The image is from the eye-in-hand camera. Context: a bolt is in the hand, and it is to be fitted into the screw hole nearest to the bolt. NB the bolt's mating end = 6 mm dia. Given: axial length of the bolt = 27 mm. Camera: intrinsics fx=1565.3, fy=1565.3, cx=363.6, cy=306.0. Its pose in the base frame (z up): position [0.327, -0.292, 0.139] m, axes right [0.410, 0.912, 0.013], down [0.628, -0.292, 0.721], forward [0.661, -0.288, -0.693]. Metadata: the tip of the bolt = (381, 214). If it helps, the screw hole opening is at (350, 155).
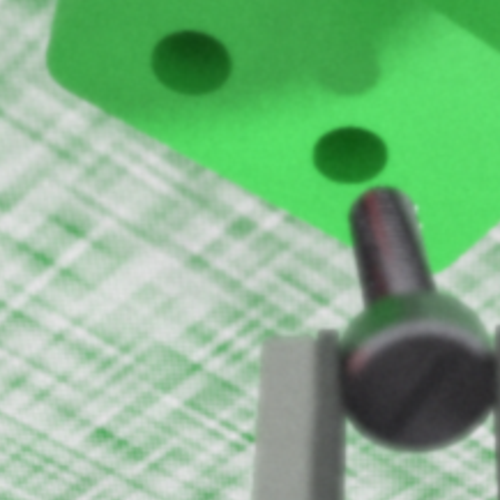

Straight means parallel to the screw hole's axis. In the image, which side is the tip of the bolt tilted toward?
Left
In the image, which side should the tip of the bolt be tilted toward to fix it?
Right
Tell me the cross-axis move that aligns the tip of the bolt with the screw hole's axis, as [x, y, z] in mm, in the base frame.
[3.5, -4.5, 0.0]
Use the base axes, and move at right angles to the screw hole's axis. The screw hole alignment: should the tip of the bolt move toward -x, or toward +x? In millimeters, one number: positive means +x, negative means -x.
3.5
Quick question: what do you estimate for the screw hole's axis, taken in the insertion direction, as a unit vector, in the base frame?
[0.00, 0.00, -1.00]
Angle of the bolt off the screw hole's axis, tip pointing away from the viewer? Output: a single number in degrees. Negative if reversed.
15
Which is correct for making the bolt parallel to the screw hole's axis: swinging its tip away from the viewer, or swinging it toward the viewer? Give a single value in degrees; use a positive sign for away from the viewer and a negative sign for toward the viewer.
-15
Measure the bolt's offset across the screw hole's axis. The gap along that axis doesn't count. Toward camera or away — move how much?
5.0 mm away from the camera.
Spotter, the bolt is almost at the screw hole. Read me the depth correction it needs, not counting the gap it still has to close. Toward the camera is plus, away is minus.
-5.0 mm
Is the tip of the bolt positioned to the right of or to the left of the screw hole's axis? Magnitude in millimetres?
Right, 2.7 mm
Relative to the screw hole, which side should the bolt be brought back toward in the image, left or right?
Left
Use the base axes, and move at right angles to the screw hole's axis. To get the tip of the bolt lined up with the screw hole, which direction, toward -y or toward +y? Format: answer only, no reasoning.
-y
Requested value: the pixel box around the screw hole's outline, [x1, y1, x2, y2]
[311, 125, 388, 184]
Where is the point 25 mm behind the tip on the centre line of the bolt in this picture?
(417, 374)
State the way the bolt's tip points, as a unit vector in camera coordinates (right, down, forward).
[-0.09, -0.51, 0.85]
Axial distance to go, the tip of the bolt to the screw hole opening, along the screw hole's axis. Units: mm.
13.6 mm
